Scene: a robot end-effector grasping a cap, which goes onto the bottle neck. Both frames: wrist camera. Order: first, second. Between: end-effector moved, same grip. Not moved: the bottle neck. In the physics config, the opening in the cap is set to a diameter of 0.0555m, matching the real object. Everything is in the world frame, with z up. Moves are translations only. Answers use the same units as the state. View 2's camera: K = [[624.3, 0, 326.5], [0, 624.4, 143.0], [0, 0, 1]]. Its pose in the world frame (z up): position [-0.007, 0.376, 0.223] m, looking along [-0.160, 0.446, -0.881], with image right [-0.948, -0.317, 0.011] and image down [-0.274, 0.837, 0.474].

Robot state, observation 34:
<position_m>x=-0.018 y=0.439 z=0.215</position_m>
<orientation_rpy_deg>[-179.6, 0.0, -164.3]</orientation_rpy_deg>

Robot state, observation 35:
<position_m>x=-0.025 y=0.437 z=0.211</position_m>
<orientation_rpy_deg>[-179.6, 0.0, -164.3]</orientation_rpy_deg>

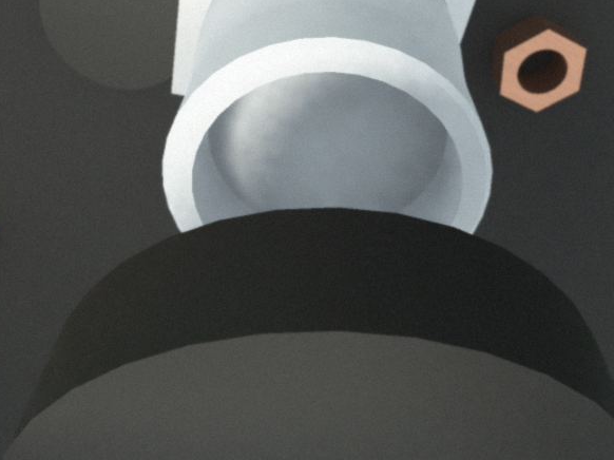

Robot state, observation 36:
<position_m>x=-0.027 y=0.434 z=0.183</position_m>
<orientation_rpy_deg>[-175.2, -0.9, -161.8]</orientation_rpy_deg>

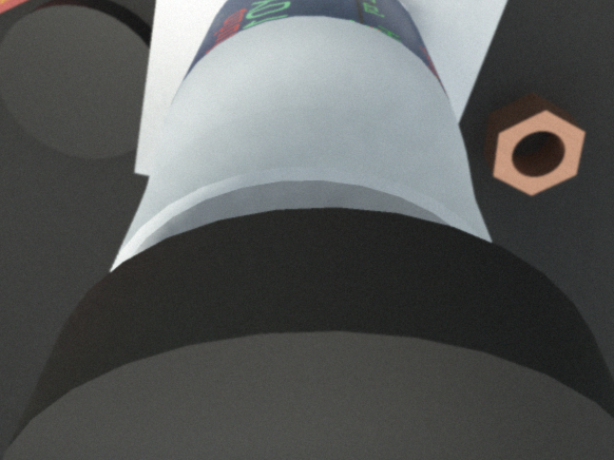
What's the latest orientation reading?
[-175.2, -0.9, -161.8]
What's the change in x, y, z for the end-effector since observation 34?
x=-0.009 y=-0.005 z=-0.032
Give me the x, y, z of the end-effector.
x=-0.027 y=0.434 z=0.183
